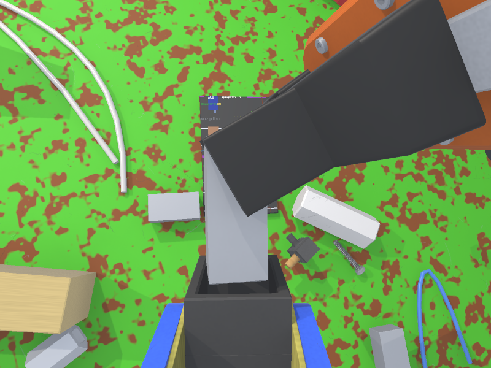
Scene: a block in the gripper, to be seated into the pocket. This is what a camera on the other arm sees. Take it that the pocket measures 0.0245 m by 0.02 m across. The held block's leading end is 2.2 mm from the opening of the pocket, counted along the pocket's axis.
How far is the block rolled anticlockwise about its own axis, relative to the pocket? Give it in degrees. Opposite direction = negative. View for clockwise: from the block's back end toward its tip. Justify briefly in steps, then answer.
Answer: Across its tip, its midline runs from [207, 271] to [259, 267]
Matched to the pocket, that would run from [207, 269] to [260, 269]
So it's rolled about 8° anticlockwise
So: 8
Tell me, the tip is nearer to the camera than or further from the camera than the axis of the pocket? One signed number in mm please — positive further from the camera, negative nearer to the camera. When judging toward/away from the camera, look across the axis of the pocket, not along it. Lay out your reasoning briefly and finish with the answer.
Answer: Tip at [233, 269], pocket at [238, 272]
Gap along the axis ≈ 2.2 mm
Pushed straight in, it lands at [233, 277]
Its miss has a component of 4.3 px nearer to the camera
Scale that way ≈ 1.44 px/mm
Offset = 4.3 / 1.44 = 3.0 mm
So: -3.0
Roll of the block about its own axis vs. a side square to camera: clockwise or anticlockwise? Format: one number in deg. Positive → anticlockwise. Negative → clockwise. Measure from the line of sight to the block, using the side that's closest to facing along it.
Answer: 7
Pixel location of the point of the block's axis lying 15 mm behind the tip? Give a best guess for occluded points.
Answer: [233, 215]
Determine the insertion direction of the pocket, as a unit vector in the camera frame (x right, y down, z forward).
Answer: [0.00, 0.99, 0.12]
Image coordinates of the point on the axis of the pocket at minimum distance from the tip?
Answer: [238, 265]
